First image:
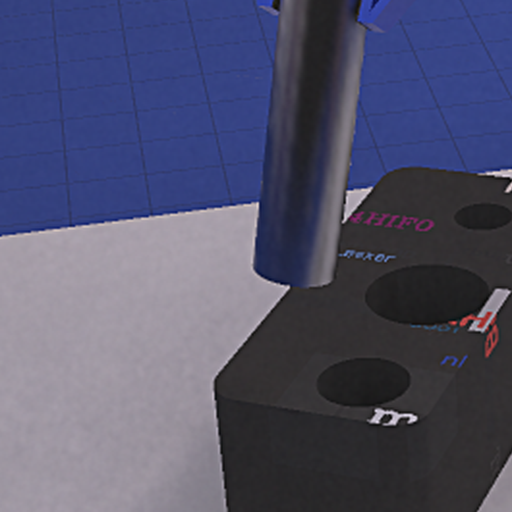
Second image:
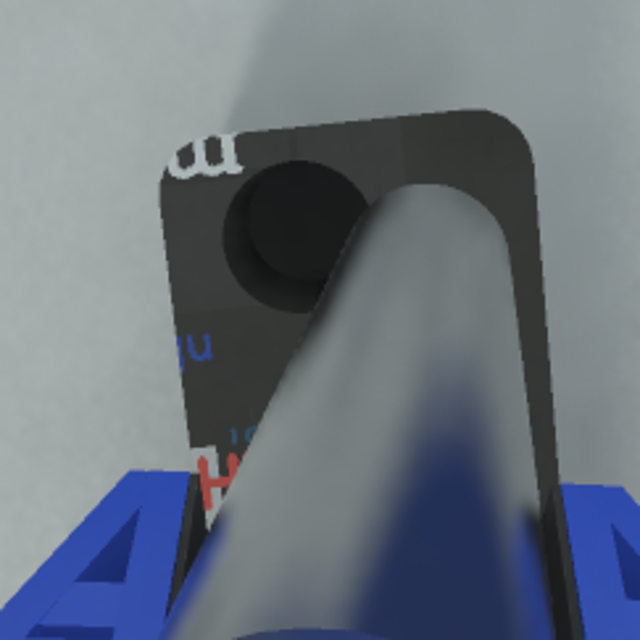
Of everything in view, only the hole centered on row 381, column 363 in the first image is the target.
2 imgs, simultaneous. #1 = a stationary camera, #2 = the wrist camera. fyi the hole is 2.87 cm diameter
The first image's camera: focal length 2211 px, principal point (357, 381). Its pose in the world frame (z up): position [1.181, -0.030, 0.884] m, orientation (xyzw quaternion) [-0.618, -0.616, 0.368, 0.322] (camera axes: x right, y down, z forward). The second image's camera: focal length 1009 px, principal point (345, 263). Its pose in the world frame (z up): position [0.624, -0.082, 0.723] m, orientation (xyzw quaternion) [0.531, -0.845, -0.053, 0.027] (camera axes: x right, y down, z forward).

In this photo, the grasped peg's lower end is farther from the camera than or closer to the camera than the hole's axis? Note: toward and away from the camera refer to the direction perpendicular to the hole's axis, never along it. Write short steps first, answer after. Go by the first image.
Tip at (294, 269), hole at (363, 381)
Gap along the axis ≈ 33.9 mm
Pushed straight in, it lands at (302, 366)
Its miss has a component of 19.7 px farther from the camera
Scale that way ≈ 1.7 px/mm
Offset = 19.7 / 1.7 = 11.6 mm
Answer: farther
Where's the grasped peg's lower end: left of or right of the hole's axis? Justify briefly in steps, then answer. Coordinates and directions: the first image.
Tip at (294, 269), hole at (363, 381)
Gap along the axis ≈ 33.9 mm
Pushed straight in, it lands at (302, 366)
Its miss has a component of 59.5 px left
Scale that way ≈ 3.29 px/mm
Offset = 59.5 / 3.29 = 18.1 mm
Answer: left
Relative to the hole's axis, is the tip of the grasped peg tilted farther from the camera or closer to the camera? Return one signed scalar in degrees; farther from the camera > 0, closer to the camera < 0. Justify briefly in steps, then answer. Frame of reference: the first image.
If it were straight, the grasped peg would be seen about 62° from end-on
It's seen about 67° from end-on
Its tail end leans 67 - 62 = 5° farther from the camera, so its tip points closer to the camera
Answer: -5
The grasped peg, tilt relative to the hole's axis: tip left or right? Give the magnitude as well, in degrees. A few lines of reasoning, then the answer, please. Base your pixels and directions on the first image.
Tip at (294, 269)
50 mm back along its center line: (312, 111)
If it were straight, that would be at (281, 117)
The difference has a component of 30.8 px right
At about 3.48 px/mm, that's 30.8 / 3.48 = 8.9 mm
Its tail end leans asin(8.9 / 50) = 10° that way, so its tip points left
Answer: 10° left
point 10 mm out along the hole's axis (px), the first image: (361, 353)
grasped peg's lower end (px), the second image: (426, 264)
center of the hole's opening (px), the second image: (298, 237)
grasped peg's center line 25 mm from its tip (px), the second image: (417, 317)
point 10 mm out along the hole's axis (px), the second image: (295, 242)
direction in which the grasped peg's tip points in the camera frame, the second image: [0.12, -0.28, 0.95]
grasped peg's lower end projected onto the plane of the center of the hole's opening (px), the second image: (413, 242)
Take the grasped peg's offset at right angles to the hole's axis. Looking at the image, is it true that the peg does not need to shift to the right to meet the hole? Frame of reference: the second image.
Yes
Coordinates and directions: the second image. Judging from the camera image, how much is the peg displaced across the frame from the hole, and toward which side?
21.5 mm toward the right
